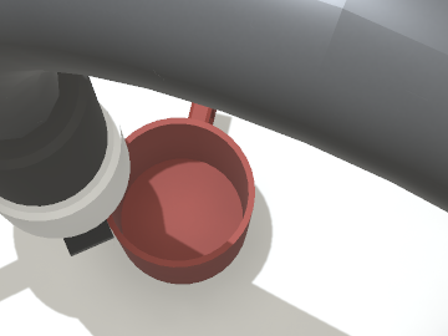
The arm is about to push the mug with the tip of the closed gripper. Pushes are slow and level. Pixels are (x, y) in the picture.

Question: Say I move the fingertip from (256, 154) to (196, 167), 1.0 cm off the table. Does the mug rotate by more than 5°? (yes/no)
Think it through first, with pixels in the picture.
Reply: In the picture, it goes mostly left.
The center of mass is at (183, 199). Projected to the push's height, it's at (184, 206).
The push's line passes above the center of mass.
Pushing left, above the center of mass, turns it counterclockwise.
Answer: yes
